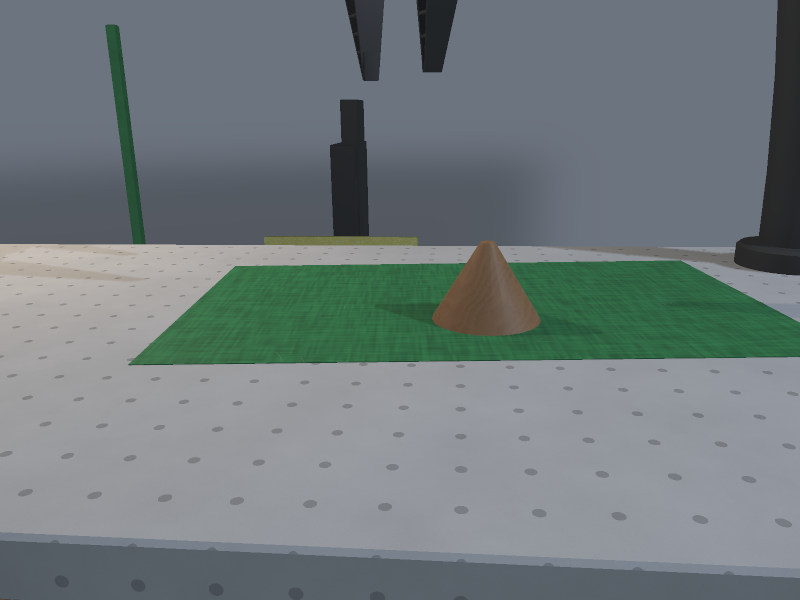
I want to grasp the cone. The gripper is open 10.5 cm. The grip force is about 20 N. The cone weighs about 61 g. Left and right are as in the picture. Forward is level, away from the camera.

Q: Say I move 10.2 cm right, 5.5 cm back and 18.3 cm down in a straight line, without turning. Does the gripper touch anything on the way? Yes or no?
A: Yes
